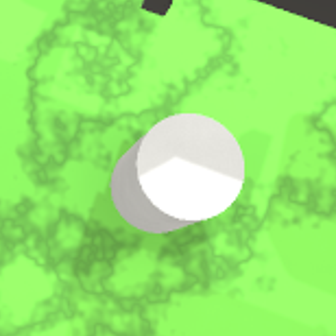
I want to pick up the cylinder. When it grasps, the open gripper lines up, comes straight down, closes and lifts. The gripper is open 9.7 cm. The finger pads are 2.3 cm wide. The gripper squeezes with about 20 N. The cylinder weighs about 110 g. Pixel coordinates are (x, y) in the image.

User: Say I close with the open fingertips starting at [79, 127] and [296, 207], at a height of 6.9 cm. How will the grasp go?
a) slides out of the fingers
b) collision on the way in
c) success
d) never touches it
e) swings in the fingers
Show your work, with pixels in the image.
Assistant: Way in: clear.
The fingers overlap it by 0.3 cm from their tips.
Width at the pads: 4.5 cm
Once gripped, the pads press on it head-on.
Weight: about 110 g
Center of mass: [171, 177], 0.0 cm horizontally from the middle of where it's gripped
The pads can hold that.
Answer: c
